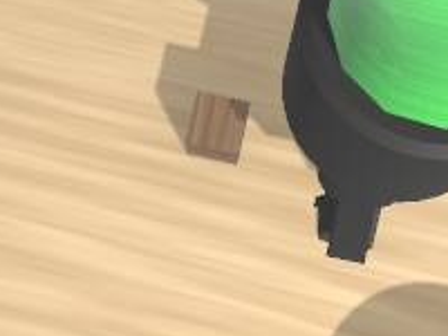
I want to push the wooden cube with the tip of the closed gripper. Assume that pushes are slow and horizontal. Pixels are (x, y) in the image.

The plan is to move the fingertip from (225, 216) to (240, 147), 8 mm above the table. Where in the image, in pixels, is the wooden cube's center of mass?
(217, 128)

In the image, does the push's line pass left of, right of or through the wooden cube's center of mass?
Right of it

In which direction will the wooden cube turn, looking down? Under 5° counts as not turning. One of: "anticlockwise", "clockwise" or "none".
anticlockwise
